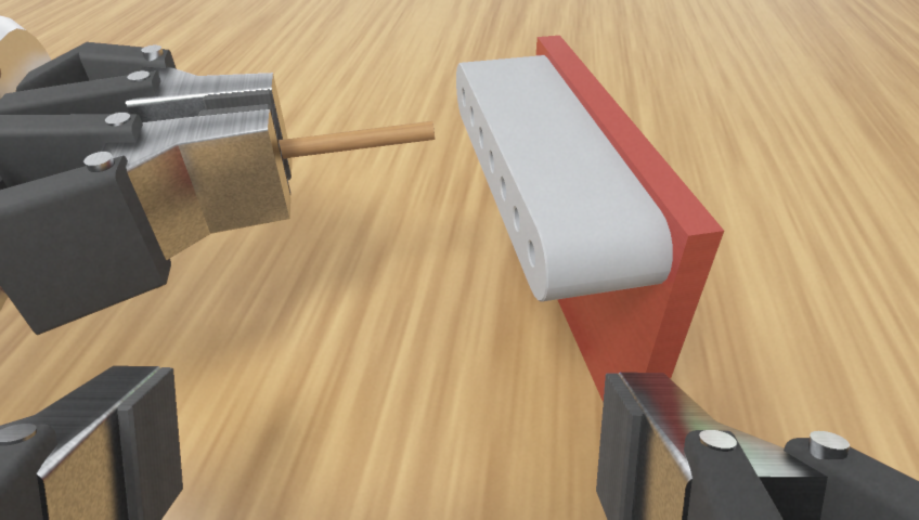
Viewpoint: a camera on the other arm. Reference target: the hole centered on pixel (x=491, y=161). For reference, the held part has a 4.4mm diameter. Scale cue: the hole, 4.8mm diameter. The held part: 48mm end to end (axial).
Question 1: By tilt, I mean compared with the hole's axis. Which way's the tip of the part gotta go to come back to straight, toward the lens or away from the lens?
Away
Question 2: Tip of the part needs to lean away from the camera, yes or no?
Yes
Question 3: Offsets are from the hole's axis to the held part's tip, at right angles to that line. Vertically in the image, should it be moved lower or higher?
Lower
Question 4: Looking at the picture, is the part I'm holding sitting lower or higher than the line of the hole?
higher
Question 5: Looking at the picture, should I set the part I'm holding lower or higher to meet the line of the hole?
lower
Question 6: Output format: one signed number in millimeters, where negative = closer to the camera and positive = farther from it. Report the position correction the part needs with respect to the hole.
-4.6
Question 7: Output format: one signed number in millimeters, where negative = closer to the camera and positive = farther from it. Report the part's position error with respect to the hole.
4.6
